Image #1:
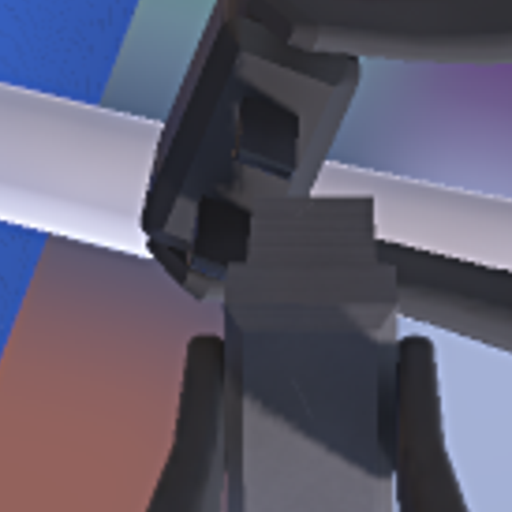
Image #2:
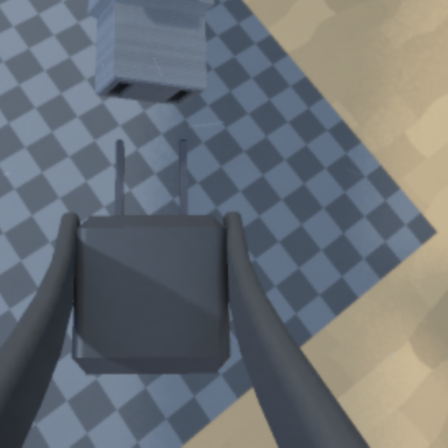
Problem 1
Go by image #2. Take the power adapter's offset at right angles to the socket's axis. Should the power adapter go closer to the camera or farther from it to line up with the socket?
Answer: Closer
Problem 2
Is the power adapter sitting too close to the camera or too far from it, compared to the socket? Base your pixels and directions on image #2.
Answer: Too far
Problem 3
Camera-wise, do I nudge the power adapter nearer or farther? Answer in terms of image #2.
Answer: nearer
